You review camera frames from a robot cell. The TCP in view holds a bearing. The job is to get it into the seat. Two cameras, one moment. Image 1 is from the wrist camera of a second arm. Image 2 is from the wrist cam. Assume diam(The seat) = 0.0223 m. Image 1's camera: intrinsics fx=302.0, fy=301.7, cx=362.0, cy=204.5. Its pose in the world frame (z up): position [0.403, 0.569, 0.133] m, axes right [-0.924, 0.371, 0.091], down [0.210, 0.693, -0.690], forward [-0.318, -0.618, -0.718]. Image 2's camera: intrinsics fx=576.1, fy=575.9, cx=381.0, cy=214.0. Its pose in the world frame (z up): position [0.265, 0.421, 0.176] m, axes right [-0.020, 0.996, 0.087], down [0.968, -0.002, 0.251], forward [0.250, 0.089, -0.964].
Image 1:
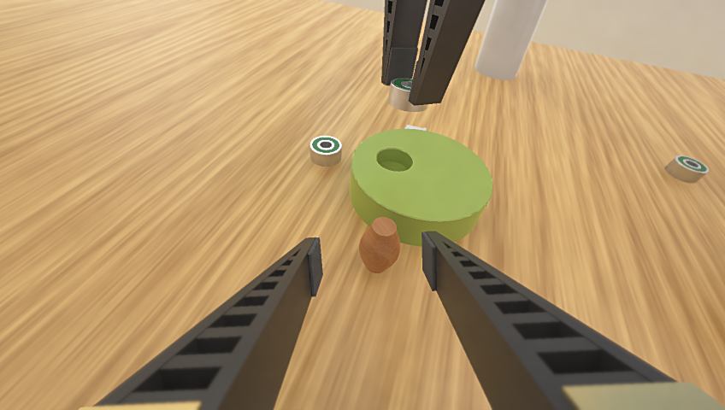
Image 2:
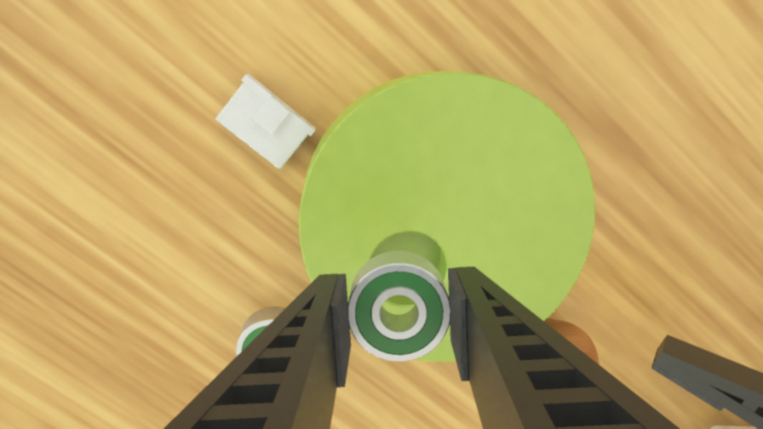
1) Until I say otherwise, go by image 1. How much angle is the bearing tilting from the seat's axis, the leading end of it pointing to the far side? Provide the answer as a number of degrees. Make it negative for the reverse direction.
-7

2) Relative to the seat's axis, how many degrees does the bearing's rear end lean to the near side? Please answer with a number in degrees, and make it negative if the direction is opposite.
-7

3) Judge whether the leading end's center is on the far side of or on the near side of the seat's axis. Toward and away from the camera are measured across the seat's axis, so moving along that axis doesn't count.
far side

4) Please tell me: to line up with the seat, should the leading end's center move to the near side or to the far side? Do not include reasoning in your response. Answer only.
near side
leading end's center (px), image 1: (407, 103)
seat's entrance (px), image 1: (394, 159)
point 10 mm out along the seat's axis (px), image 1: (397, 145)
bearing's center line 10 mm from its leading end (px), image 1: (411, 85)
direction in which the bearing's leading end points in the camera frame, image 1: [-0.11, 0.77, 0.63]
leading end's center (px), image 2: (398, 297)
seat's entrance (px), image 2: (408, 269)
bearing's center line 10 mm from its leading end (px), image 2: (399, 313)
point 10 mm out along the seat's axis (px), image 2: (413, 282)
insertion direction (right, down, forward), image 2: [-0.09, -0.25, 0.96]
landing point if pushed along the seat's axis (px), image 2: (385, 253)
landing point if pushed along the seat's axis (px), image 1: (397, 151)
